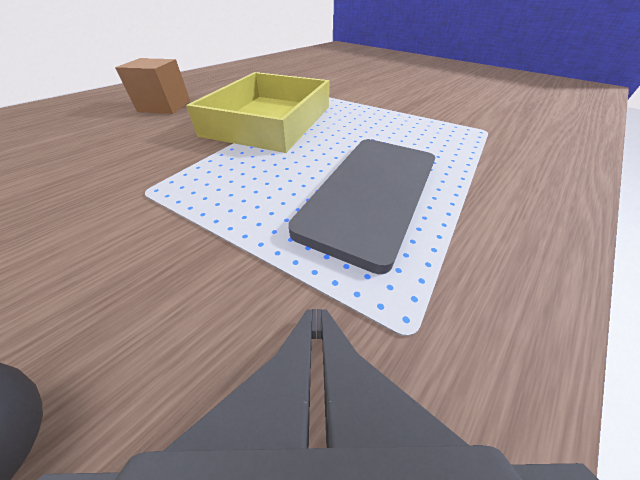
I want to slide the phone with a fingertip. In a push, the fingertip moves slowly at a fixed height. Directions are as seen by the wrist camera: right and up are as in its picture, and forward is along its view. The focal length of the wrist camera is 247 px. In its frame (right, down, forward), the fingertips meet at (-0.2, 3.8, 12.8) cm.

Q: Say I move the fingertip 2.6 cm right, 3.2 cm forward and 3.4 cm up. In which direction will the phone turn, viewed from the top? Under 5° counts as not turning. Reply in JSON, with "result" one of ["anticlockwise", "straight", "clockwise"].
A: {"result": "straight"}
